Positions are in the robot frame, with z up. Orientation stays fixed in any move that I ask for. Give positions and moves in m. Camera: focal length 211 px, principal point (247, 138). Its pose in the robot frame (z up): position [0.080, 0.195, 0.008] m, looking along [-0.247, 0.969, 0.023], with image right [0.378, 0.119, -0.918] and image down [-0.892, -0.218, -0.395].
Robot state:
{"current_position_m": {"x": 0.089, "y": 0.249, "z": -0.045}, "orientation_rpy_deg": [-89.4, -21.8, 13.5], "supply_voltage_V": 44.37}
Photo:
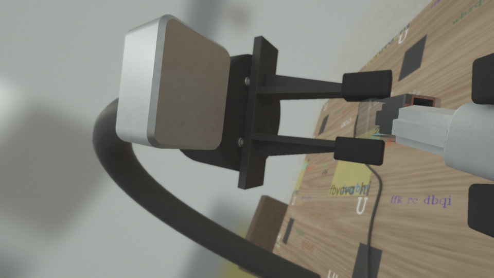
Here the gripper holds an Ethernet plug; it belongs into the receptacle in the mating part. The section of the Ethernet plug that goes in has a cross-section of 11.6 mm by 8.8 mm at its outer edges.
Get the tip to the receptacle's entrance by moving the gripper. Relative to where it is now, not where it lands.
{"x": 0.005, "y": 0.005, "z": -0.006}
